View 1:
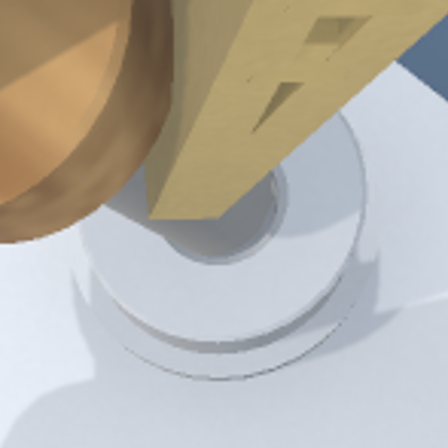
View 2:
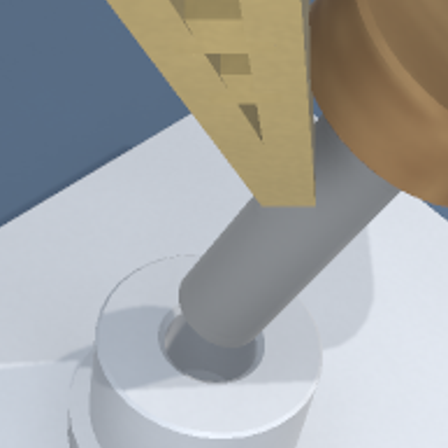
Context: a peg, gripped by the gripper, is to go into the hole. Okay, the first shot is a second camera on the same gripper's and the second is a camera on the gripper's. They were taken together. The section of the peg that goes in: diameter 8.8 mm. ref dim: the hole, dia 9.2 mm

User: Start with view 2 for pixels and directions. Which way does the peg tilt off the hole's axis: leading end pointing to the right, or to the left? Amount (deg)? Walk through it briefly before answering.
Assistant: Leading end at x=217, y=310
30 mm back along its center line: x=386, y=125
If it were straight, that would be at x=268, y=68
The difference has a component of 128.1 px to the right
At about 12.87 px/mm, that's 128.1 / 12.87 = 10.0 mm
Its tail end leans asin(10.0 / 30) = 19° that way, so its leading end points to the left
Answer: Left, 19°
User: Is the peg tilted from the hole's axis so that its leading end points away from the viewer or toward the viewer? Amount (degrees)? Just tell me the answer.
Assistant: Away, 2°
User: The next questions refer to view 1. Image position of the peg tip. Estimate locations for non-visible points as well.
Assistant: x=218, y=200
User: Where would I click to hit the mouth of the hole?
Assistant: x=219, y=197
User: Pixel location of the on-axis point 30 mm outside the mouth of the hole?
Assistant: x=212, y=112
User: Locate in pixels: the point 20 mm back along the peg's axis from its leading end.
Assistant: x=113, y=132
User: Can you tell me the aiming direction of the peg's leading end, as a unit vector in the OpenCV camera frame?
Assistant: [0.51, 0.05, 0.86]
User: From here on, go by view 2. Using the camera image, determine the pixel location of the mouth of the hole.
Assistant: x=212, y=339
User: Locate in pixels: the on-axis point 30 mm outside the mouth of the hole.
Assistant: x=260, y=111
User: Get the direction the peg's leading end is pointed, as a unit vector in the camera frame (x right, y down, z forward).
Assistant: [-0.54, 0.41, 0.74]
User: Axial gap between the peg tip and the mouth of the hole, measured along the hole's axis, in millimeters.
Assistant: 3.7 mm
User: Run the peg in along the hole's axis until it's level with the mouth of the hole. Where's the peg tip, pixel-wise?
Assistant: x=212, y=333
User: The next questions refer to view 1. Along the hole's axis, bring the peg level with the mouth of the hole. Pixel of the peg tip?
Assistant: x=219, y=208
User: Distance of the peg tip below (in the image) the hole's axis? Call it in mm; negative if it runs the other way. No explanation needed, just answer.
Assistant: 0.8
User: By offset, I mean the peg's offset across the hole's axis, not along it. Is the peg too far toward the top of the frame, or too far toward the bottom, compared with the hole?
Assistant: Too far toward the bottom
